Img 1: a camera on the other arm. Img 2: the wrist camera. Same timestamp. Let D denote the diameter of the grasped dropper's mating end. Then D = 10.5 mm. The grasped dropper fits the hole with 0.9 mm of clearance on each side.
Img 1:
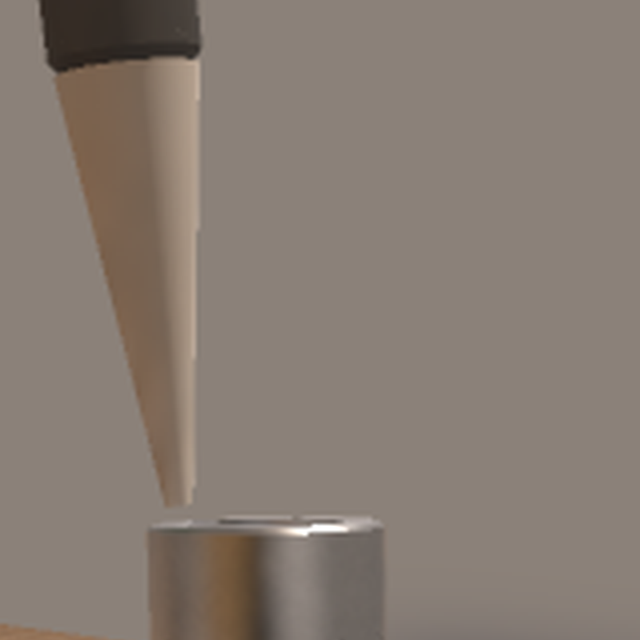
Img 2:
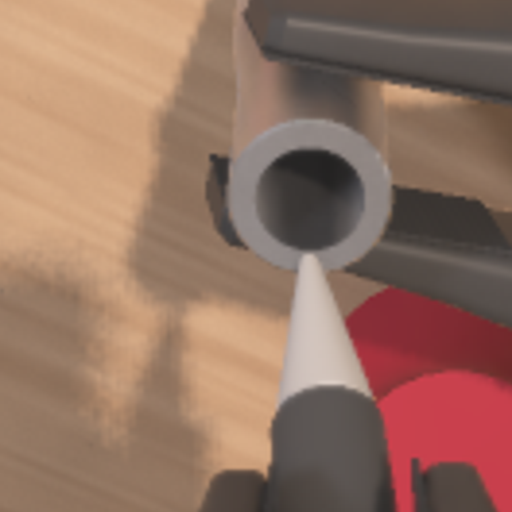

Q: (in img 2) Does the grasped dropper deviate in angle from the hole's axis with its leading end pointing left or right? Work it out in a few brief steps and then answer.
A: Leading end at (309, 261)
30 mm back along its center line: (326, 417)
If it were straight, that would be at (309, 391)
The difference has a component of 17.0 px right
At about 10.2 px/mm, that's 17.0 / 10.2 = 1.7 mm
Its back end leans asin(1.7 / 30) = 3° that way, so its leading end points left
Answer: Left
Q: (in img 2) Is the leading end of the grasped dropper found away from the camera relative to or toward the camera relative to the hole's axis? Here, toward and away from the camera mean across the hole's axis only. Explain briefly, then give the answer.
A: Img 2: leading end at (309, 261), hole at (310, 200)
Img 1: leading end at (179, 505), hole at (265, 522)
Let g be the gap along the axis, d the offset away from img 2's camera, and s the offset to the right in img 2
s ≈ -0.1 mm
In img 2 it looks 6.9 mm out along the axis: 0.39 g + 0.92 d = 6.9
In img 1 it looks 1.5 mm out along the axis: 1.0 g - 0.01 d - 0.04 s = 1.5
Solving: g = 1.6 mm, d = 6.8 mm
Answer: Away
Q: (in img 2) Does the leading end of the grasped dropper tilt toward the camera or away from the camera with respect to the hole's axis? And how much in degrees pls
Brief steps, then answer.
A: Leading end at (309, 261)
30 mm back along its center line: (326, 417)
If it were straight, that would be at (309, 391)
The difference has a component of 27.6 px away from the camera
At about 8.82 px/mm, that's 27.6 / 8.82 = 3.1 mm
Its back end leans asin(3.1 / 30) = 6° that way, so its leading end points toward the camera
Answer: Toward, 6°
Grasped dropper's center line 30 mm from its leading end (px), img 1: (129, 89)
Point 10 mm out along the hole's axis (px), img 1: (263, 391)
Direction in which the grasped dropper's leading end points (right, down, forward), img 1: [0.11, 0.96, 0.25]
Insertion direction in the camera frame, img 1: [0.02, 0.98, 0.17]
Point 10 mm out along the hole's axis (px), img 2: (310, 236)
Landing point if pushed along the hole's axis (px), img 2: (309, 256)
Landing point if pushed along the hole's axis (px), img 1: (179, 525)
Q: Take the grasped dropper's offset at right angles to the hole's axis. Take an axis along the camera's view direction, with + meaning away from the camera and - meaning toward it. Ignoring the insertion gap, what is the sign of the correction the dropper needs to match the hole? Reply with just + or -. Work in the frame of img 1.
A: +
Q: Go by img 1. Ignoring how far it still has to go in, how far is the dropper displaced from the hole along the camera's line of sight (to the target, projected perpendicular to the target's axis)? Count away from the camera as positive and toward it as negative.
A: -1.4 mm
